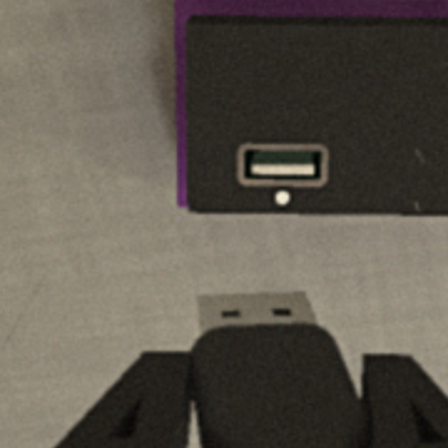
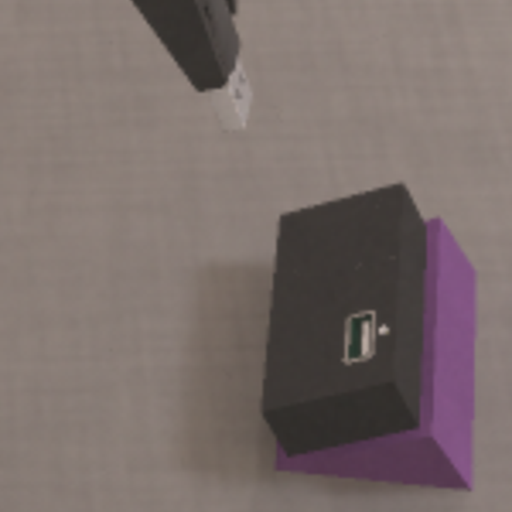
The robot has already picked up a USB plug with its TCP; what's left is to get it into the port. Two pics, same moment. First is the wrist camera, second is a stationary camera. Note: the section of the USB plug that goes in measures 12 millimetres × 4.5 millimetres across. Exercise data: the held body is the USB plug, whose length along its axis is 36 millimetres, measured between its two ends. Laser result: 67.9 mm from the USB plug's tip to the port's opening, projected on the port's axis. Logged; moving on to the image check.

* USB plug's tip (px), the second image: (238, 113)
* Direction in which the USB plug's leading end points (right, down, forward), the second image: [0.36, 0.76, 0.55]
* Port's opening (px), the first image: (282, 165)
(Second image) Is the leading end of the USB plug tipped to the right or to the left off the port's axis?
Left
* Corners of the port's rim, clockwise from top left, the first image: (244, 149), (322, 150), (321, 180), (244, 179)
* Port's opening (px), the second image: (360, 336)
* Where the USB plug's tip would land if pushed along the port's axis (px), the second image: (367, 346)
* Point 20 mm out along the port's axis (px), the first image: (282, 194)
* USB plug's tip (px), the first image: (250, 311)
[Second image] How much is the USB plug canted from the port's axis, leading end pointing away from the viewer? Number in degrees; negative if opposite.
-5
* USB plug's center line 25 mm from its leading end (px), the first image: (280, 421)
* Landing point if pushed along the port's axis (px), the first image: (261, 175)
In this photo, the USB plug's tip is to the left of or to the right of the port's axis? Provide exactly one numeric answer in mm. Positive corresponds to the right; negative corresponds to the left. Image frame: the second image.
0.3
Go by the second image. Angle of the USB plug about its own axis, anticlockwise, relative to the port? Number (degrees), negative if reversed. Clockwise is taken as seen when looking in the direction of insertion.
0
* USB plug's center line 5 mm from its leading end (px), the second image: (230, 92)
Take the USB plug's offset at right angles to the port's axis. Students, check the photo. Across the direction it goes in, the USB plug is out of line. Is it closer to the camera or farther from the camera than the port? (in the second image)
Closer
